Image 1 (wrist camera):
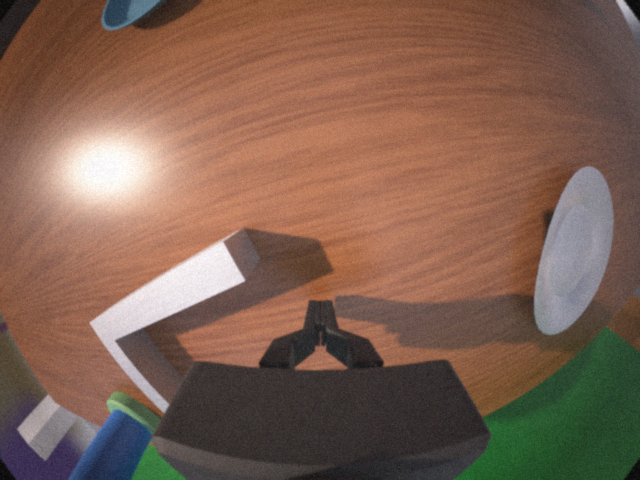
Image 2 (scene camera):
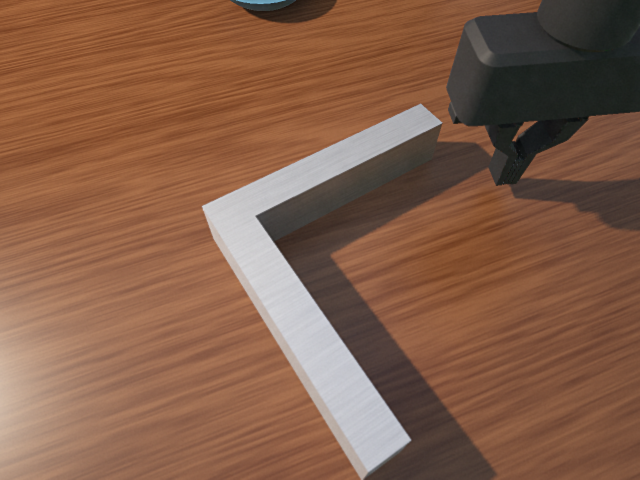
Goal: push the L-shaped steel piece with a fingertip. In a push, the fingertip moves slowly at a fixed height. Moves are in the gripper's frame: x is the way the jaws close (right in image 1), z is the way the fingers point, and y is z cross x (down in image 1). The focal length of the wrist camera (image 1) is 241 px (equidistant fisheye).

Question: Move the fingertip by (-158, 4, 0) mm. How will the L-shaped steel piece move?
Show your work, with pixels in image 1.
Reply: The push goes from (320, 311) to (117, 299).
In image 1, it goes mostly left.
The center of mass is at (160, 348). Projected to the push's height, it's at (163, 345).
The push's line passes above the center of mass.
Pushing left, above the center of mass, turns it counterclockwise.
Answer: It slides, and turns counterclockwise by about 30° (seen from above).

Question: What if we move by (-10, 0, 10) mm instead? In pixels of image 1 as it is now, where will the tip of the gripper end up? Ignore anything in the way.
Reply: (304, 302)

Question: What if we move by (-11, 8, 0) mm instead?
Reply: (302, 322)
